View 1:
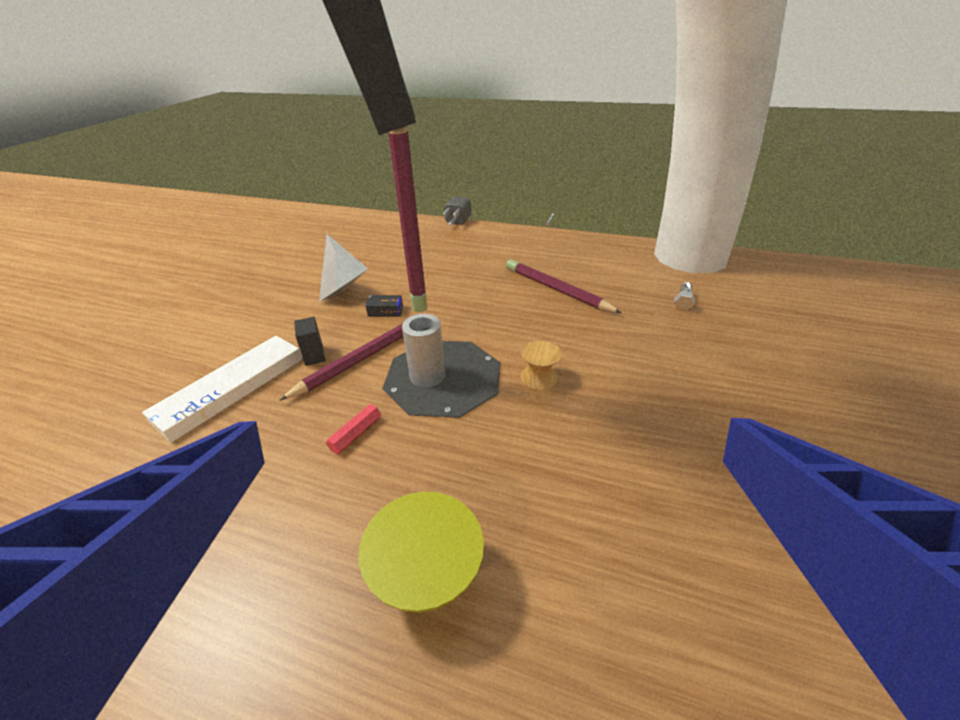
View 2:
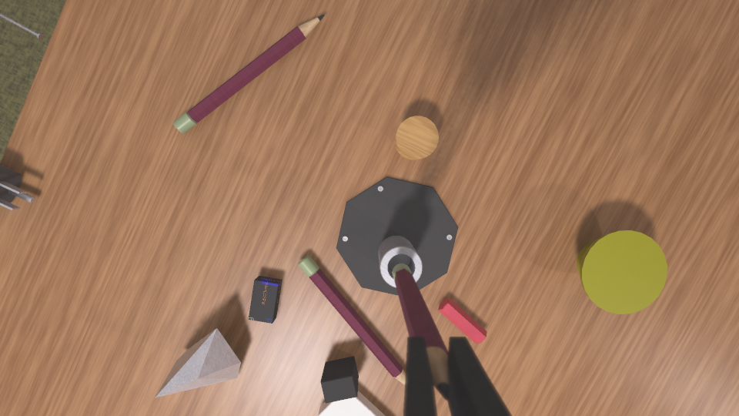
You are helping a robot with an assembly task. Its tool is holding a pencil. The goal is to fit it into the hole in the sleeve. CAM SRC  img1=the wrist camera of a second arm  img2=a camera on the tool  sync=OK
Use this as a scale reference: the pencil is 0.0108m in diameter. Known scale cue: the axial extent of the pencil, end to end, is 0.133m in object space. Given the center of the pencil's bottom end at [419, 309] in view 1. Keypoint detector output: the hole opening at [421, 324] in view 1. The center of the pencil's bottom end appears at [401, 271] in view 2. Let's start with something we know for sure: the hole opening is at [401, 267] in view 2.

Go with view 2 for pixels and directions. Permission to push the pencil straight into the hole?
Yes. It's lined up and straight, so guide it straight in.
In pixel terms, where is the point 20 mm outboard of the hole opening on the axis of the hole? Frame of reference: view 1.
[418, 299]
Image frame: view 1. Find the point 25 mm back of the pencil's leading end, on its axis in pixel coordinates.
[415, 277]
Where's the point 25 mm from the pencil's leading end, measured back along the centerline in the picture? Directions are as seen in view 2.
[405, 283]
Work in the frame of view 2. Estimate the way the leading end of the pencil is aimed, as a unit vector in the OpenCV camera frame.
[-0.01, -0.08, 1.00]
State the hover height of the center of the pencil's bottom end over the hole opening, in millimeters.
11.9
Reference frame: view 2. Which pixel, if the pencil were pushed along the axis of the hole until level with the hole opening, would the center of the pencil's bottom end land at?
[399, 267]
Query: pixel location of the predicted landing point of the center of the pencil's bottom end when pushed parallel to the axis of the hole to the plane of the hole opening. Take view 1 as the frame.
[421, 323]
